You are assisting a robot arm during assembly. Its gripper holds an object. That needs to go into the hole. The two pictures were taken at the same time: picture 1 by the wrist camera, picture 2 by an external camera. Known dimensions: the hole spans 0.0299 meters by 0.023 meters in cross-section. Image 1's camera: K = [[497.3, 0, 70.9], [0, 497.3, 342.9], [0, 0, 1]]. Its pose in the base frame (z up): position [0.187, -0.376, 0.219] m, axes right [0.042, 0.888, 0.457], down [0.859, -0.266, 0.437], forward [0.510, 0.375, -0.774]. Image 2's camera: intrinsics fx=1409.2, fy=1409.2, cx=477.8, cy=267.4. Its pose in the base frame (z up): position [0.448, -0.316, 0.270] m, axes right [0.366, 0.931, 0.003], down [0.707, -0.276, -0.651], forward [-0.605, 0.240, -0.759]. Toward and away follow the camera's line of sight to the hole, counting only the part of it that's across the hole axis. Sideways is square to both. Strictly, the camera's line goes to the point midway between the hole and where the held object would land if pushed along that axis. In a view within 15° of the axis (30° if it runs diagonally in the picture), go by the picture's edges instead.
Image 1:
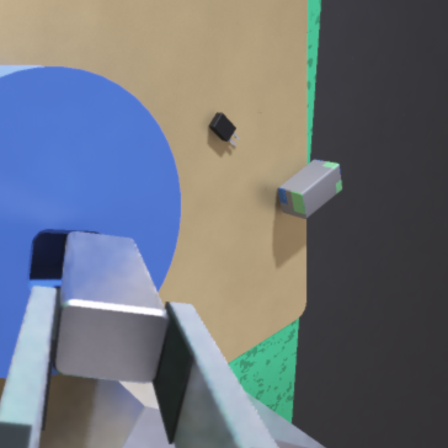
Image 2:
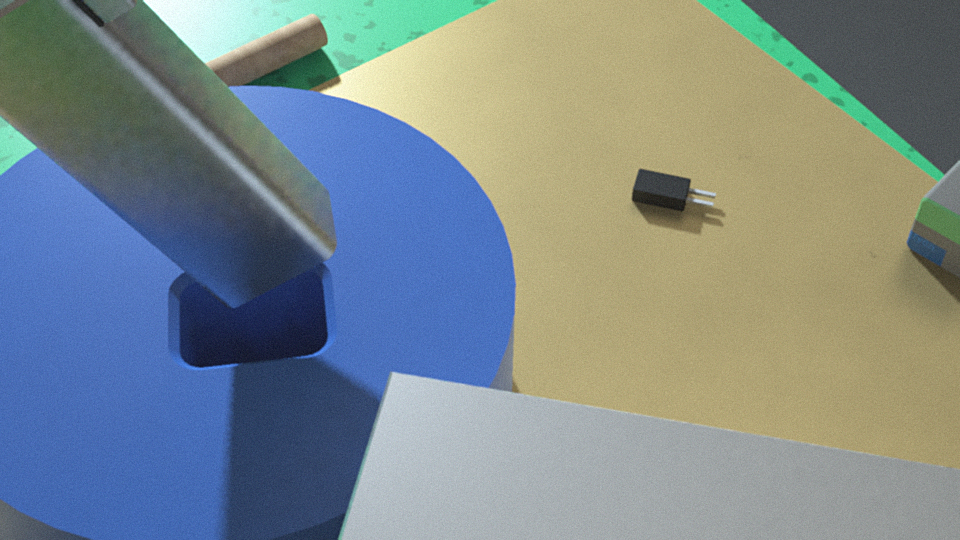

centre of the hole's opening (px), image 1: (66, 262)
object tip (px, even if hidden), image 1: (98, 259)
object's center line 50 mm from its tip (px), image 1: (104, 302)
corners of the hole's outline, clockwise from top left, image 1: (37, 233), (102, 236), (92, 289), (29, 289)
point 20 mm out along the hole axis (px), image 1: (90, 279)
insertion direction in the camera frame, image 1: [-0.46, -0.44, 0.77]
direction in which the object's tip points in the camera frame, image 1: [0.01, -0.41, 0.91]
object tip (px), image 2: (278, 249)
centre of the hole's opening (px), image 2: (251, 311)
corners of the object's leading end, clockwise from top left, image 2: (224, 243), (326, 188), (337, 254), (230, 310)
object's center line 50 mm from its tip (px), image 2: (116, 97)
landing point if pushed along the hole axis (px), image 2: (285, 287)
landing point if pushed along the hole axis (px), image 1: (83, 250)
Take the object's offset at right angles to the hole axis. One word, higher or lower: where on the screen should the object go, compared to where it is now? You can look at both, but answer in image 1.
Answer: lower
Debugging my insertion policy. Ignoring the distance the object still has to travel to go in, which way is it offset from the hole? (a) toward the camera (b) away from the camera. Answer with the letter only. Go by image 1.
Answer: b
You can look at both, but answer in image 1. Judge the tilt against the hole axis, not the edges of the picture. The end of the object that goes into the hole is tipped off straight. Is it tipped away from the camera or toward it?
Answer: away
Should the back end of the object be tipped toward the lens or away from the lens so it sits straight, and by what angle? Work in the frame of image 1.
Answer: Away from the lens, 25.9°
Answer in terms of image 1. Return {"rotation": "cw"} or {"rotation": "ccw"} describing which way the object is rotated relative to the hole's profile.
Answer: {"rotation": "ccw"}
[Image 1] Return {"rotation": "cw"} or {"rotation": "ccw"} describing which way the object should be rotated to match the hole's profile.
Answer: {"rotation": "cw"}
